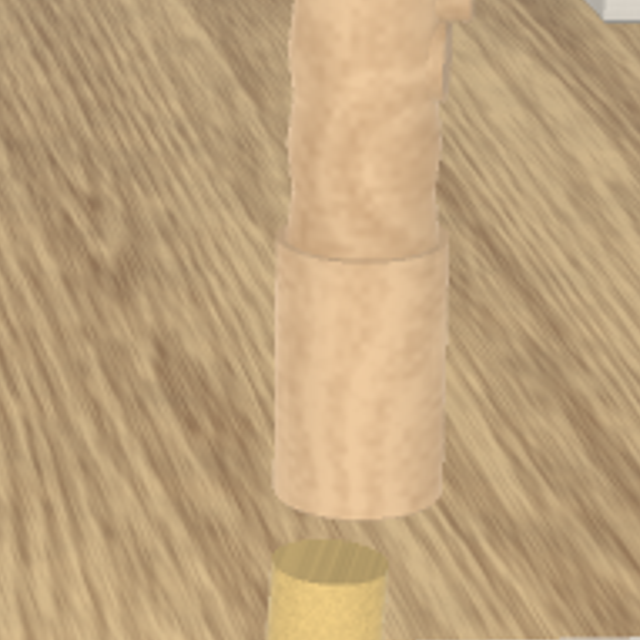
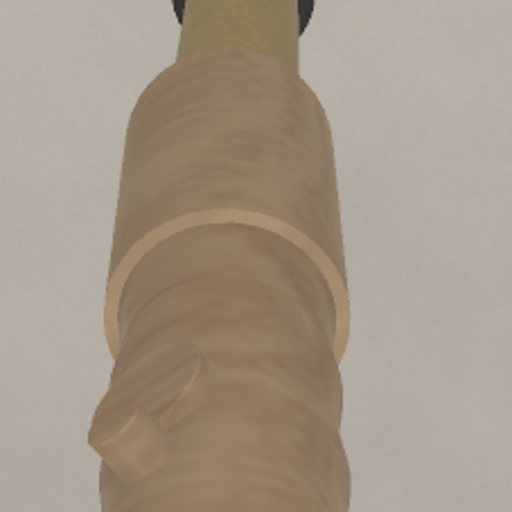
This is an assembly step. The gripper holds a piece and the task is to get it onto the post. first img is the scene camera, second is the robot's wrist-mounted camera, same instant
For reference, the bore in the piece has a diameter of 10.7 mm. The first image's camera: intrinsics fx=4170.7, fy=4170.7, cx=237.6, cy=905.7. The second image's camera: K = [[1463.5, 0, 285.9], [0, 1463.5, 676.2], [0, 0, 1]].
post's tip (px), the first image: (330, 561)
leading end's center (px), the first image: (357, 492)
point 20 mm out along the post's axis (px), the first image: (347, 336)
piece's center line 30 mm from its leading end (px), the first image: (364, 138)
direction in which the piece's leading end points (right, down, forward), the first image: [0.00, 0.89, 0.45]
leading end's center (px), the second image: (229, 152)
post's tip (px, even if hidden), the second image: (232, 147)
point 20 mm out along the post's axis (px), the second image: (223, 274)
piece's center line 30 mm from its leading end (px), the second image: (226, 405)
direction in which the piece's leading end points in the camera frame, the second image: [-0.02, -0.70, 0.71]
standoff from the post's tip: 7 mm
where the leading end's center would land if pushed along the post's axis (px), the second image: (232, 112)
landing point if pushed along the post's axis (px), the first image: (351, 571)

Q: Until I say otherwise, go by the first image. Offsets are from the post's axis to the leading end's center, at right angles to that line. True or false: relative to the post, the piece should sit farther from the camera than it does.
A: True

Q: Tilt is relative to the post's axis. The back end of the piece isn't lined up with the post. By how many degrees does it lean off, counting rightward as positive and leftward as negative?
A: -3°

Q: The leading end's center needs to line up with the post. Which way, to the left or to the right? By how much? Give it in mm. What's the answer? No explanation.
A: left, 2 mm

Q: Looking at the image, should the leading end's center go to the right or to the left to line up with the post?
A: left

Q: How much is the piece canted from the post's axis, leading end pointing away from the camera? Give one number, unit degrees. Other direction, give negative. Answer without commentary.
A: -1

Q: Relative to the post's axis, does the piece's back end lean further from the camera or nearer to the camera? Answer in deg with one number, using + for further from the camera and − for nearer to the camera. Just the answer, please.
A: +1
